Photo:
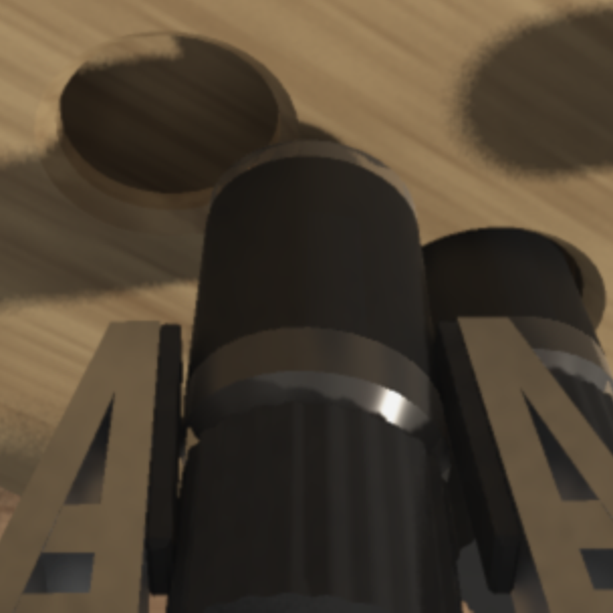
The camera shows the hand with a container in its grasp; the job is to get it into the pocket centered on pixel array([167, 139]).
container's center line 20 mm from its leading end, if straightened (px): [333, 386]
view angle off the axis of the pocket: 42°
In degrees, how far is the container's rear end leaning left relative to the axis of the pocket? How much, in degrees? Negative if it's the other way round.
5
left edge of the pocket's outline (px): [53, 142]
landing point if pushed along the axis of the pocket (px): [309, 190]
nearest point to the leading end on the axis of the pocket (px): [166, 153]
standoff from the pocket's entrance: 2.0 mm
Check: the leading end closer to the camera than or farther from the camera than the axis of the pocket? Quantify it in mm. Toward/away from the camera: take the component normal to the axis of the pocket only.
7.4 mm farther
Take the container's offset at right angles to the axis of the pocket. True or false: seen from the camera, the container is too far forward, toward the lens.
False
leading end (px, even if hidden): [311, 204]
